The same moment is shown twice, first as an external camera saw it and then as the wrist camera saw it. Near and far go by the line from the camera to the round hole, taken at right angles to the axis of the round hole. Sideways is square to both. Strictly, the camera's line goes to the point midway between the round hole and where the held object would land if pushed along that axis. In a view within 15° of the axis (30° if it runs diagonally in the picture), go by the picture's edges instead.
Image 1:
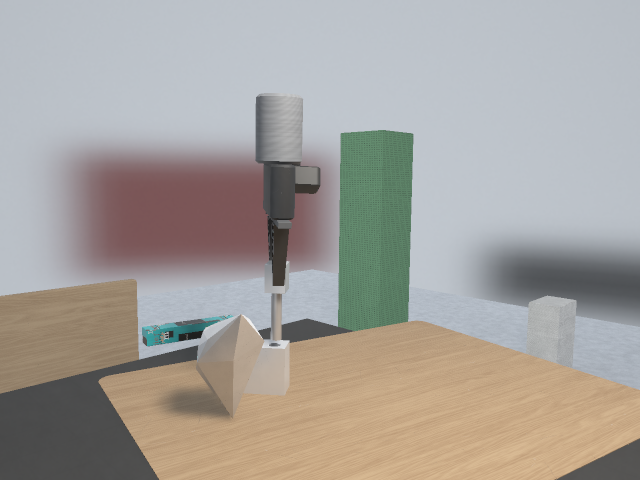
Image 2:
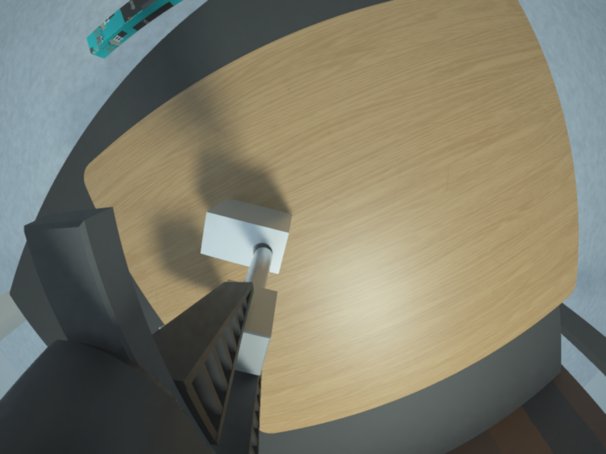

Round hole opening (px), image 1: (274, 344)
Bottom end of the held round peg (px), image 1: (276, 338)
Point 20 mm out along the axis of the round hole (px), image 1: (274, 326)
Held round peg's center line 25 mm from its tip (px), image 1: (276, 316)
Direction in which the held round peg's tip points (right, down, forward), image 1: [-0.03, 0.99, 0.16]
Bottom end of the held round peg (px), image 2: (263, 255)
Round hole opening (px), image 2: (262, 252)
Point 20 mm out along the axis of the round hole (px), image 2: (257, 264)
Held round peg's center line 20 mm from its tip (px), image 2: (258, 270)
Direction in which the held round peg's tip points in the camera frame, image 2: [0.02, -0.31, 0.95]
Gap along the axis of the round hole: 6 mm
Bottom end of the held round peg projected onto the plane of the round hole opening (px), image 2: (264, 252)
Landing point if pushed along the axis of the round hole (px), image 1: (276, 344)

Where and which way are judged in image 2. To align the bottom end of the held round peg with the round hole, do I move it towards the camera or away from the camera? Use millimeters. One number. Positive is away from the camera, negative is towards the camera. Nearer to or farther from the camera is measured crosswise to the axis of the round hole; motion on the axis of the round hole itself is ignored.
1
